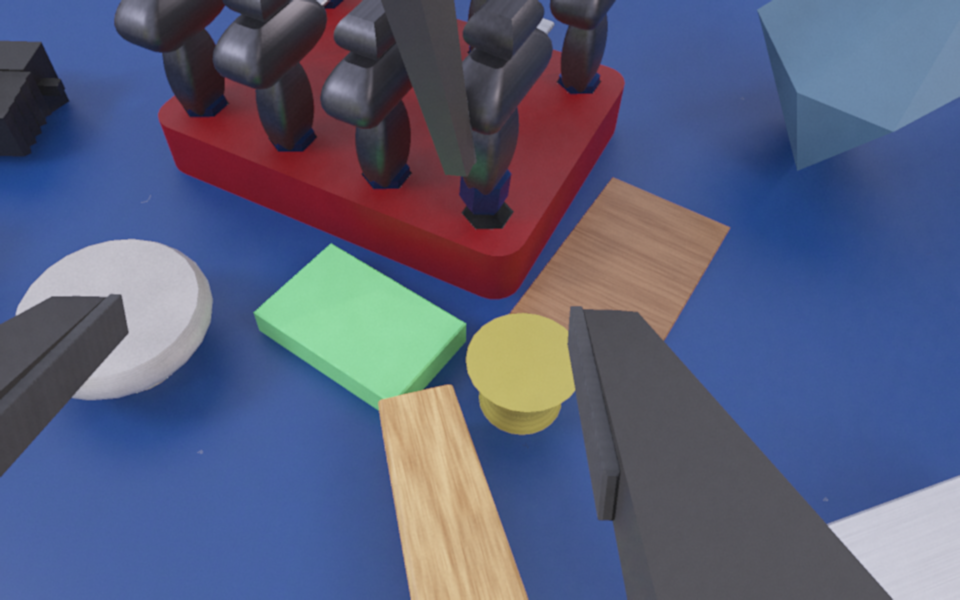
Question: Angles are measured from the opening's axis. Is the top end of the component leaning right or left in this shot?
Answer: Right.
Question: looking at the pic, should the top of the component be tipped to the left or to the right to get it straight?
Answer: left
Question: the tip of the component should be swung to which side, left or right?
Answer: right
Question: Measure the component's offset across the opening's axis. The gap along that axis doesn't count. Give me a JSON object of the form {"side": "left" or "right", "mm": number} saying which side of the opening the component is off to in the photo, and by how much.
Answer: {"side": "left", "mm": 1.8}
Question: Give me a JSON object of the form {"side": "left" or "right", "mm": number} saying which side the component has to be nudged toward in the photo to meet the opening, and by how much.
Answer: {"side": "right", "mm": 1.8}
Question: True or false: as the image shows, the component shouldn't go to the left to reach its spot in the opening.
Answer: True
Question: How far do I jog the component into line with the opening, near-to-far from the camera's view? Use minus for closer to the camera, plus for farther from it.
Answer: -1.0 mm
